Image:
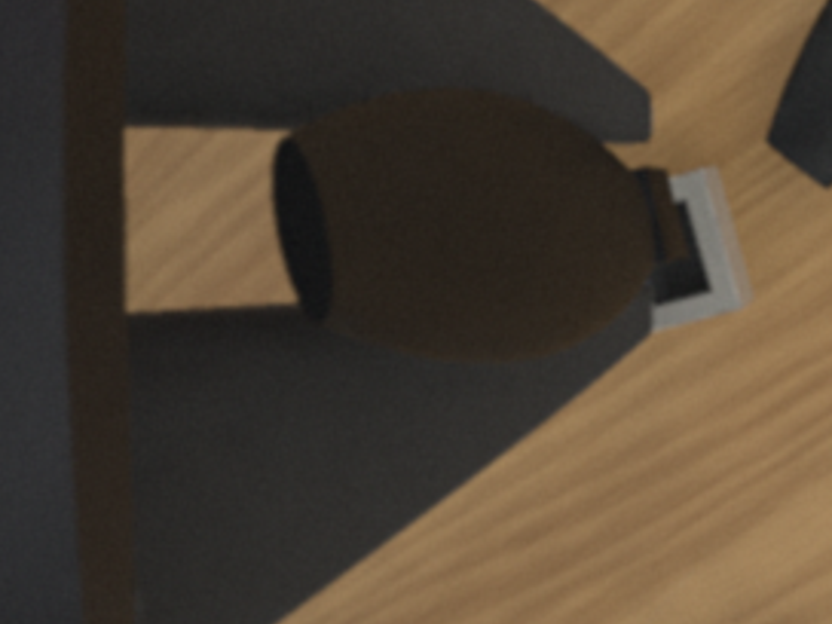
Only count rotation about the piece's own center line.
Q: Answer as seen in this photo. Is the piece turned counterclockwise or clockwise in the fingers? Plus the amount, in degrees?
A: 13.7° counterclockwise

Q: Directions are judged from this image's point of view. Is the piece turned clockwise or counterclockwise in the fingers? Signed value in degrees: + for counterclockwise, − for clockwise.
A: +13.7
